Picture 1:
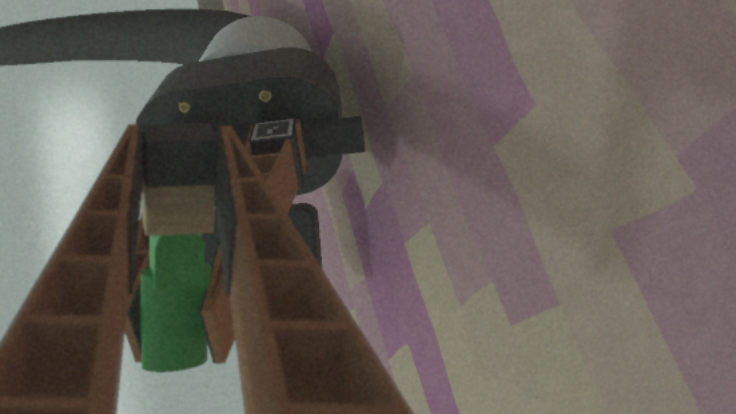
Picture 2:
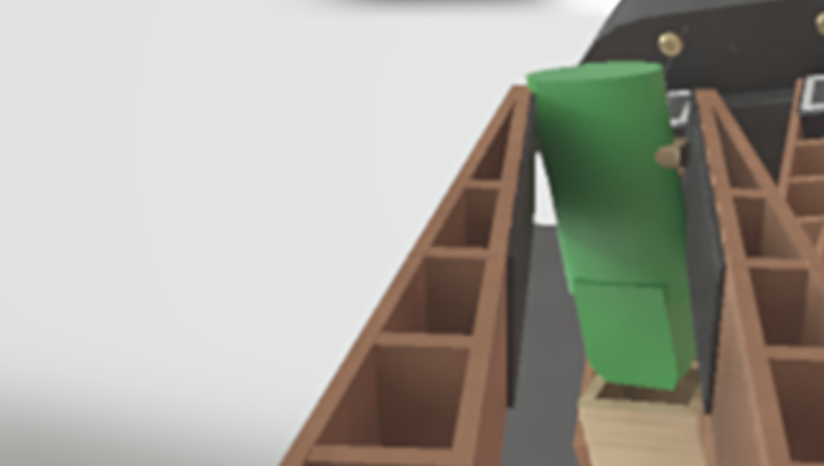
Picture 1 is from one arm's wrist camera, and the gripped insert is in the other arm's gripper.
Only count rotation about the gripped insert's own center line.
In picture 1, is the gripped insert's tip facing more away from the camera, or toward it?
toward

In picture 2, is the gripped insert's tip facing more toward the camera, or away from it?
away

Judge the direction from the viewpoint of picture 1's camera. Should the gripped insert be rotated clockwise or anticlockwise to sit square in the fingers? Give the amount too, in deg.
28° clockwise
